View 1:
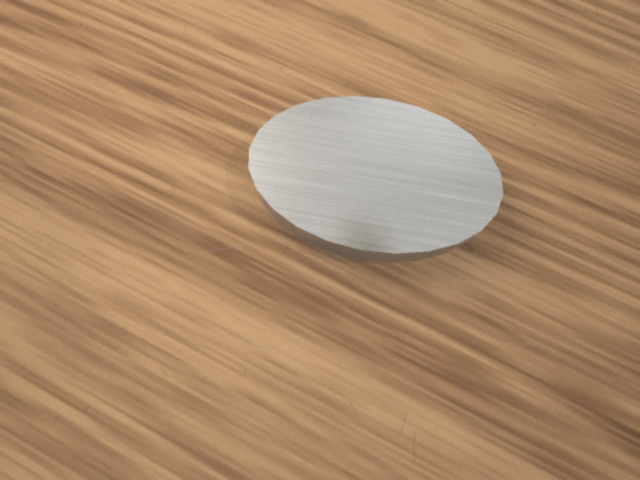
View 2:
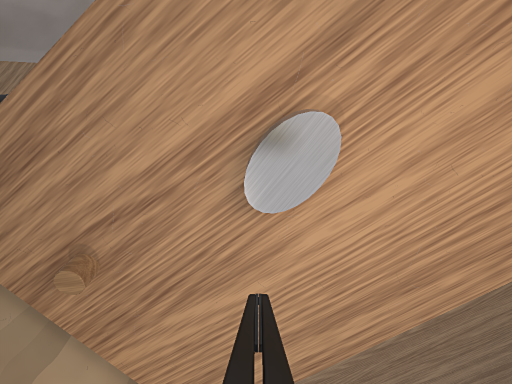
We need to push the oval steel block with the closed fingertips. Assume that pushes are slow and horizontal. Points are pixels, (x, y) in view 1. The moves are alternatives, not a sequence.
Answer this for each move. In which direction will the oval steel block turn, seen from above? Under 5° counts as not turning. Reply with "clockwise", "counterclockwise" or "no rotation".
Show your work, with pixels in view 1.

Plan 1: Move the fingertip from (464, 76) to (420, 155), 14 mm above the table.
Center of mass: (371, 179)
Looking along the push, its line passes 17 mm left of the center of mass.
Pushing on the left turns it clockwise.
Answer: clockwise

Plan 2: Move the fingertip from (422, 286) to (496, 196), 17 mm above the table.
Center of mass: (371, 179)
Looking along the push, its line passes 57 mm right of the center of mass.
Pushing on the right turns it counterclockwise.
Answer: counterclockwise

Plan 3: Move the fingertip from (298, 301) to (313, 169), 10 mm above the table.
Center of mass: (371, 179)
Looking along the push, its line passes 33 mm left of the center of mass.
Pushing on the left turns it clockwise.
Answer: clockwise
